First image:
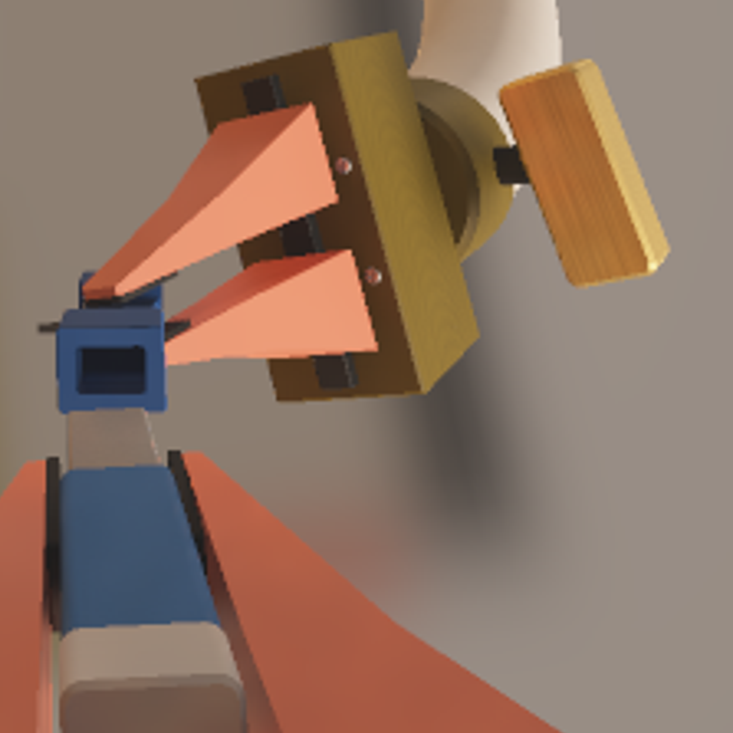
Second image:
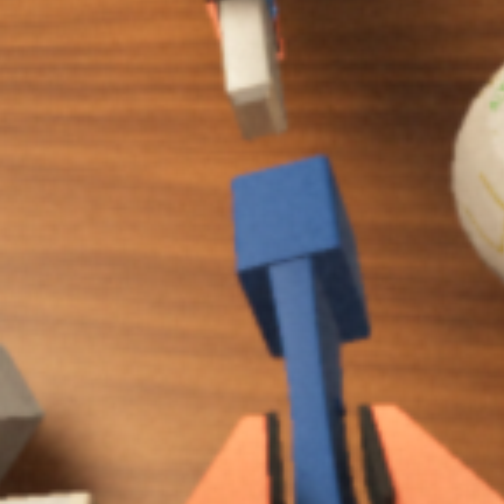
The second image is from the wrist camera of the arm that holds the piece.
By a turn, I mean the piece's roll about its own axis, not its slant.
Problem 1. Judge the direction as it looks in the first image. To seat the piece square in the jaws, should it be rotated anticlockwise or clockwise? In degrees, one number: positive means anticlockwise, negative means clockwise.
12
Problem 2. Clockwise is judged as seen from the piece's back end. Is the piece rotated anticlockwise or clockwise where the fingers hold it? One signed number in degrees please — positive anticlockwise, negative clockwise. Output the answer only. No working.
12
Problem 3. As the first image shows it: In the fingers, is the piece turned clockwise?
yes
